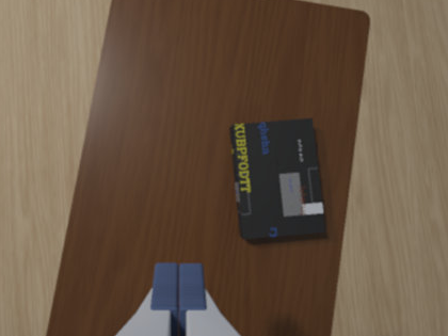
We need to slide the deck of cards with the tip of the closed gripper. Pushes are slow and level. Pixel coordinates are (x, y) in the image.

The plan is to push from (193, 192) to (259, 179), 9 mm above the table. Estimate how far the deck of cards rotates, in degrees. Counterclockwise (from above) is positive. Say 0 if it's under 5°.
0

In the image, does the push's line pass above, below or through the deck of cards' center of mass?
Through it

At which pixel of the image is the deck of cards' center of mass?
(275, 178)
